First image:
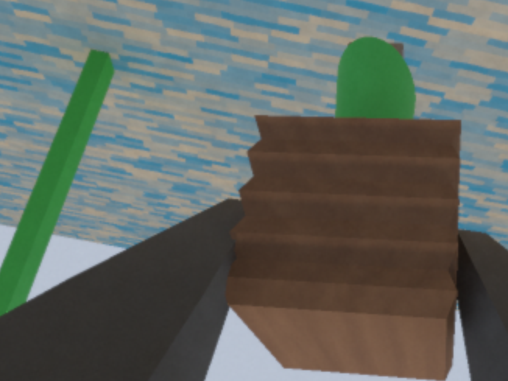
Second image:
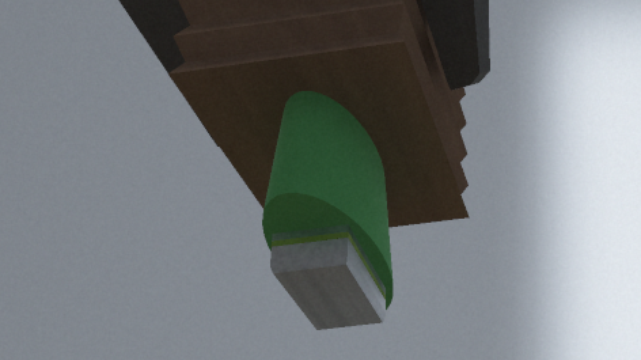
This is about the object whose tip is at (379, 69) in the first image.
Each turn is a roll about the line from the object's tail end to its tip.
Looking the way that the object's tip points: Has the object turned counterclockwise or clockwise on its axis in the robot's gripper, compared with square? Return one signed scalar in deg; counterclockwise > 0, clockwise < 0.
11.1
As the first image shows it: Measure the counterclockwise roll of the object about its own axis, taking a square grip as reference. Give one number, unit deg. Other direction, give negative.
11.1
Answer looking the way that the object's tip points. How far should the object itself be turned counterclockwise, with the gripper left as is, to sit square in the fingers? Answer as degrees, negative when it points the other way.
-11.1
